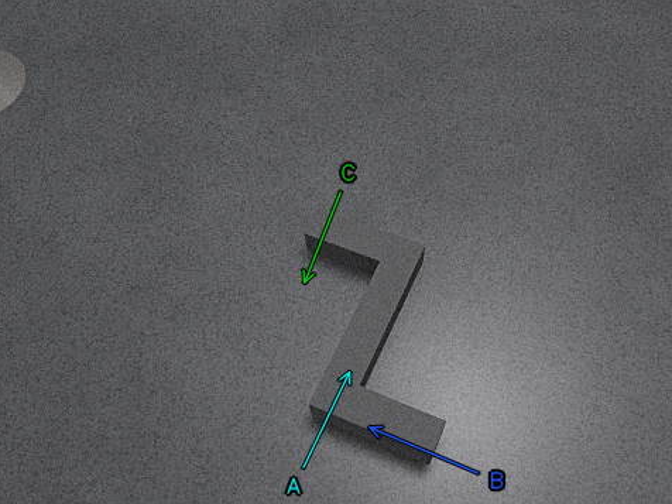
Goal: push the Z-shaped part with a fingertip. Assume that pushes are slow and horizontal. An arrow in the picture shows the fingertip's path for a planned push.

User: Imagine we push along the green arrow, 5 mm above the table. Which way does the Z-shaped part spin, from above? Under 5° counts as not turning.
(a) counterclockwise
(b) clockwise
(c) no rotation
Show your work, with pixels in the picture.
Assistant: The push goes from [340, 191] to [304, 282].
In the picture, it goes mostly down.
The center of mass is at [370, 327].
The push's line passes left of the center of mass.
Pushing down, left of the center of mass, turns it counterclockwise.
Answer: a
